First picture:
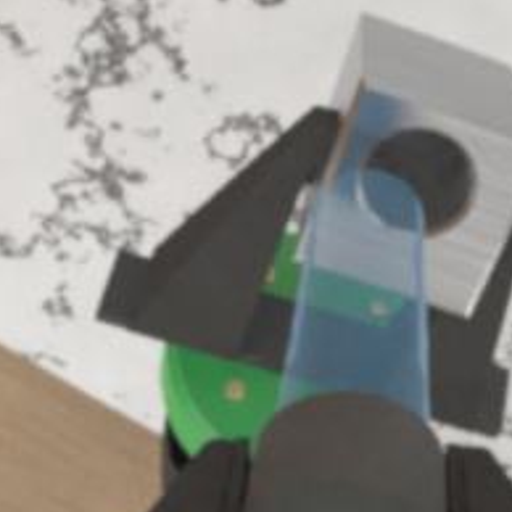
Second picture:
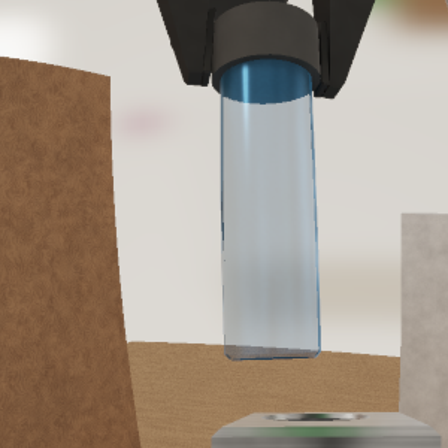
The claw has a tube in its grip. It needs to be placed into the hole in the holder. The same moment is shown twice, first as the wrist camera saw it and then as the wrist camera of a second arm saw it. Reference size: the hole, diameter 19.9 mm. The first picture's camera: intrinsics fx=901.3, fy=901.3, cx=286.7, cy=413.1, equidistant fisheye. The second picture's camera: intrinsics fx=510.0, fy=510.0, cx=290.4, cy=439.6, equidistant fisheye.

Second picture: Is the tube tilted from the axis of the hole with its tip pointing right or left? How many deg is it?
1 degree right

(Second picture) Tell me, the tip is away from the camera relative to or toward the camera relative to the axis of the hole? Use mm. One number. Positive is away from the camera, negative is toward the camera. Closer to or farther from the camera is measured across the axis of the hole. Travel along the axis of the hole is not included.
-3.2

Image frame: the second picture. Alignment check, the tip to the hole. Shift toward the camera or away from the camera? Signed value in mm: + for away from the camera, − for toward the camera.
3.2

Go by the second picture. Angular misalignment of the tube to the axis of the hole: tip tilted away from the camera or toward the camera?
Away
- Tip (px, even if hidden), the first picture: (367, 215)
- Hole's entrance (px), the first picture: (417, 184)
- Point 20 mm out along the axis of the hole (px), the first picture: (423, 234)
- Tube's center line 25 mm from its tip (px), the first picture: (361, 300)
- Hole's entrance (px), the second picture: (315, 416)
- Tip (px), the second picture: (273, 358)
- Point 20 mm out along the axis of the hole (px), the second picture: (314, 316)
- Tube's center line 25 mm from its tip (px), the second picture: (269, 229)
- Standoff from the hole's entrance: 11.5 mm
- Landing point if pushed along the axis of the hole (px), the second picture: (273, 418)
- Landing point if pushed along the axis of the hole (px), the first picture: (367, 188)

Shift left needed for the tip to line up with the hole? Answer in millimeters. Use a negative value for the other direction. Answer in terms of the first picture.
-8.8

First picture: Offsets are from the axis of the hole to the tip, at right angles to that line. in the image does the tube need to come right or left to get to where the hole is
right
